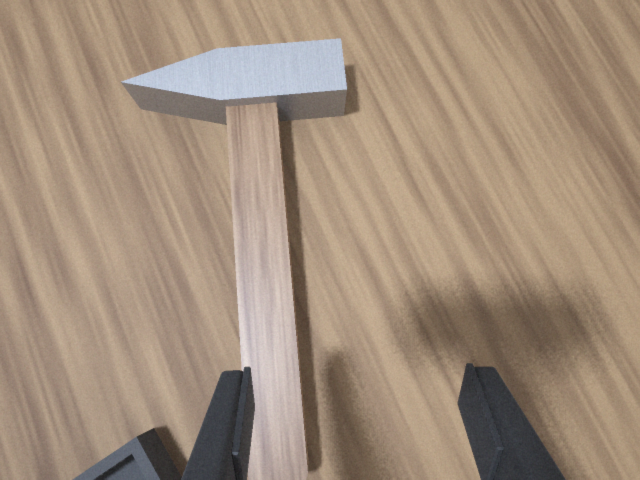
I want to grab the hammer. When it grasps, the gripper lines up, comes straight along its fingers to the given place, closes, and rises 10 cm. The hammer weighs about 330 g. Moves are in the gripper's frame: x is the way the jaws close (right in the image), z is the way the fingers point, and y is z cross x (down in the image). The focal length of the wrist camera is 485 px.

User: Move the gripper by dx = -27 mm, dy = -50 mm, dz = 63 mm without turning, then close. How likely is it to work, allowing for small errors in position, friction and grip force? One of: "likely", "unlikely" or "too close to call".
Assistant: unlikely

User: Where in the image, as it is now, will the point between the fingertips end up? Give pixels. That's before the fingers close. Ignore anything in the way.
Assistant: [254, 100]

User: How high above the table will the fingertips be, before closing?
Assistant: 70 mm
